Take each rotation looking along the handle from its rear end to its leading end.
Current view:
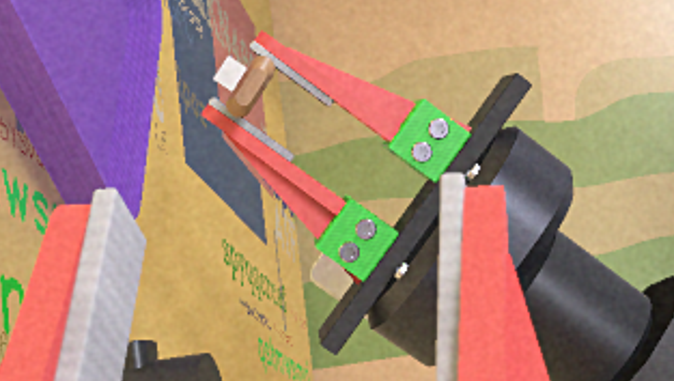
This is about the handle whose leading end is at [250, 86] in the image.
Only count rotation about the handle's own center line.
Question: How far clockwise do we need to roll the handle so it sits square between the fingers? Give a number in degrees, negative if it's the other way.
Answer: -3

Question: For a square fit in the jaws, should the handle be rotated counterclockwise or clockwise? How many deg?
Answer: 3° counterclockwise
